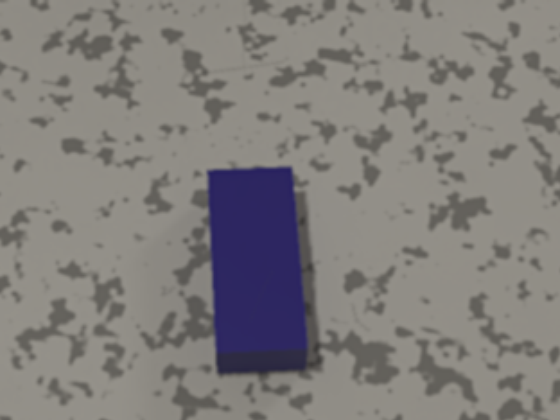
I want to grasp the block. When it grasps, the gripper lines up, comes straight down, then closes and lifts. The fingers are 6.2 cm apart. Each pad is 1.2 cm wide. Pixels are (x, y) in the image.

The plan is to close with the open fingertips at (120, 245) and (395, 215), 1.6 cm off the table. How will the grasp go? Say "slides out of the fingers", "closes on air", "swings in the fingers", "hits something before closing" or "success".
closes on air
